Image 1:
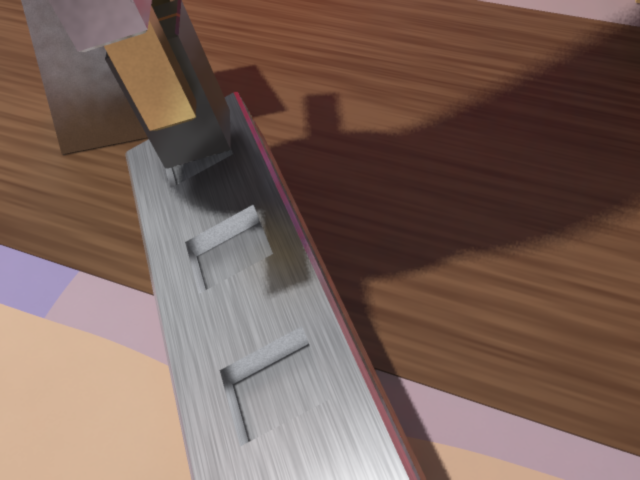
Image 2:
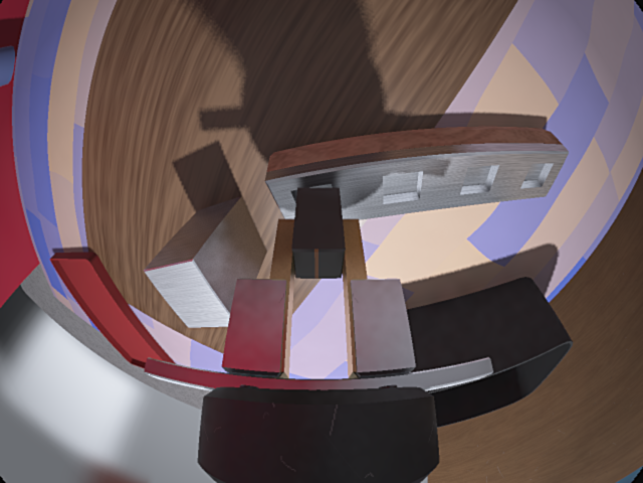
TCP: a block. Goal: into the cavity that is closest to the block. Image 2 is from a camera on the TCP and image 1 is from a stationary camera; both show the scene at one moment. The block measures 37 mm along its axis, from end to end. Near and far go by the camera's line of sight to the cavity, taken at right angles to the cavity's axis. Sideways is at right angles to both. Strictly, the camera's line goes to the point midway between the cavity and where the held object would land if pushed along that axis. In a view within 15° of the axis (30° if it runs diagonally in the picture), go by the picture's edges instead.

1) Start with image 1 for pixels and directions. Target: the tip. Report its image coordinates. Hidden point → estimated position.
[199, 140]
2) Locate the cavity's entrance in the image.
[195, 152]
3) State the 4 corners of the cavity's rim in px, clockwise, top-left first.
[160, 150], [218, 118], [232, 154], [170, 188]
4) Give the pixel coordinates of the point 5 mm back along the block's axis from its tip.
[192, 126]
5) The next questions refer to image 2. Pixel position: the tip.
[318, 202]
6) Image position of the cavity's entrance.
[315, 201]
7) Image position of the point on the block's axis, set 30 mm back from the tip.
[318, 251]
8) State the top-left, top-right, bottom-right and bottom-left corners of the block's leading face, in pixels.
[299, 188], [337, 188], [336, 215], [301, 215]
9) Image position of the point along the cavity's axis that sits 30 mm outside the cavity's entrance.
[315, 251]
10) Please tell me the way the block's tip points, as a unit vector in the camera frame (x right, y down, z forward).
[0.00, -0.76, 0.66]
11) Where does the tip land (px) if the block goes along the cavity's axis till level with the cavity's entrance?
[318, 196]
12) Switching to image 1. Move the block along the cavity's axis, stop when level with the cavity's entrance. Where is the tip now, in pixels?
[206, 151]
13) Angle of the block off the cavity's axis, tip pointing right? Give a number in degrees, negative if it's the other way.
-6.5
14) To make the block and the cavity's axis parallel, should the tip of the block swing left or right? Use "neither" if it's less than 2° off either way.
Right
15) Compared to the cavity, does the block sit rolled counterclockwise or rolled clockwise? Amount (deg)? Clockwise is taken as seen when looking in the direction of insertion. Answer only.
Clockwise, 12.4°
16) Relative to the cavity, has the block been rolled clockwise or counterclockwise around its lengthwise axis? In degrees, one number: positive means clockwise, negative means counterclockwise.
12.4
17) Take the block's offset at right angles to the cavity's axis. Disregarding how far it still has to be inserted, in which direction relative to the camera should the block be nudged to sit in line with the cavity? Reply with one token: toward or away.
away
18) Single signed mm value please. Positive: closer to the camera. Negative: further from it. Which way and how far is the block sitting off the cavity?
3
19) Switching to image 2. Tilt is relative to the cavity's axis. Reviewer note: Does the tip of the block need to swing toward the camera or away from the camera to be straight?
The tip needs to swing 6.6° toward the camera.
